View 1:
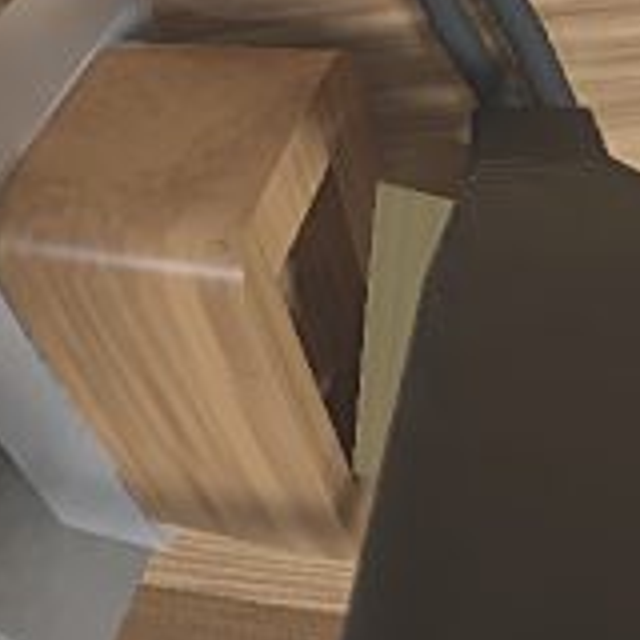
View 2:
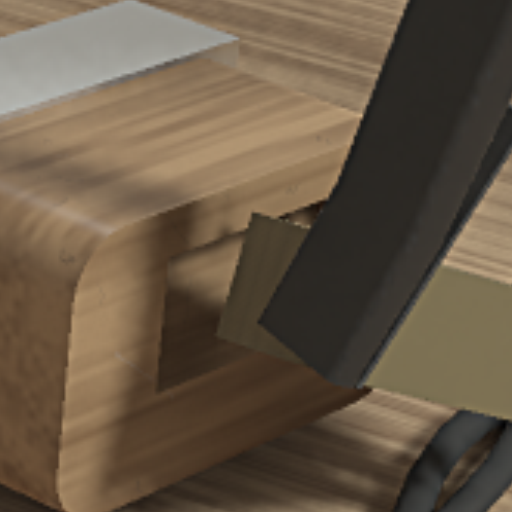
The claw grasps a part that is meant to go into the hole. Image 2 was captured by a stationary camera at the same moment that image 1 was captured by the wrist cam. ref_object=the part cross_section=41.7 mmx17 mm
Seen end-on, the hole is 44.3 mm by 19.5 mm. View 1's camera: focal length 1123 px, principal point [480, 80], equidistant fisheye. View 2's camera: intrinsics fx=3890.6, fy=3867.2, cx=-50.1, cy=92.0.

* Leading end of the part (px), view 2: [336, 300]
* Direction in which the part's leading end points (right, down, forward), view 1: [-0.94, -0.21, 0.27]
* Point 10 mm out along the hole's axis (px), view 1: [415, 344]
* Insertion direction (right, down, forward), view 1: [-0.97, -0.05, 0.25]

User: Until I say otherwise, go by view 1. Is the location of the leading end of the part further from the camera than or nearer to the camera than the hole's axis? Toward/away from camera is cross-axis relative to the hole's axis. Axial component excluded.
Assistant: Nearer

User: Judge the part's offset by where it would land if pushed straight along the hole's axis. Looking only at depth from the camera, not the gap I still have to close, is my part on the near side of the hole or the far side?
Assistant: It's on the near side.
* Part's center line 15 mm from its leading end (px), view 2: [419, 327]
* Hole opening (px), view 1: [342, 335]
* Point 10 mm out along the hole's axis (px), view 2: [327, 308]

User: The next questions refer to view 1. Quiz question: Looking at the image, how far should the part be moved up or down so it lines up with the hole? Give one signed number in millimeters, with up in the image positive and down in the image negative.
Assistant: -4.3 mm

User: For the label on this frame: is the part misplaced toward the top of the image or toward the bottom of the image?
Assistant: Top
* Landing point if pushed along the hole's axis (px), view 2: [292, 282]
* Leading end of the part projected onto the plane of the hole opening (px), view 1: [336, 301]
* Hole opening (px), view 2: [268, 284]

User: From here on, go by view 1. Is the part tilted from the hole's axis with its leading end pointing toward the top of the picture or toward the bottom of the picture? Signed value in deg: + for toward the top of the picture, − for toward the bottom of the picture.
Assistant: +9

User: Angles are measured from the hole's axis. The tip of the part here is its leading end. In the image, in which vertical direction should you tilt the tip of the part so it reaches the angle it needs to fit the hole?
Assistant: Down

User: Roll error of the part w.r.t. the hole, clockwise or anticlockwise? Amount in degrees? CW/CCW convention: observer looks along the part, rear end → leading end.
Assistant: 23 deg clockwise
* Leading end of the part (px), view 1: [391, 308]
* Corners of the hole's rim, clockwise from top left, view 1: [330, 161], [393, 376], [355, 485], [275, 279]

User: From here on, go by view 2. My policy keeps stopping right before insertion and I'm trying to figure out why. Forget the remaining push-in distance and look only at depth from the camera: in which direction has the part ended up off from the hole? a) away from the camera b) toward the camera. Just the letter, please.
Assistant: a

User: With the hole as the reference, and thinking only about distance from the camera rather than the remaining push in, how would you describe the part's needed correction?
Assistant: Closer to the camera
